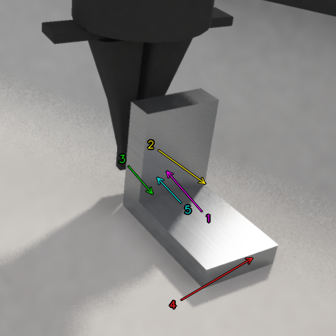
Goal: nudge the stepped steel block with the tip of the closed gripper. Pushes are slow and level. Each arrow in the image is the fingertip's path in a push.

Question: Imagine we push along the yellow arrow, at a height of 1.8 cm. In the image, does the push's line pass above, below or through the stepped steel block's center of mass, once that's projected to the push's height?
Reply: Above it

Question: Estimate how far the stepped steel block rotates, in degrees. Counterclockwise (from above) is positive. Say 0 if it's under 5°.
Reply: -19
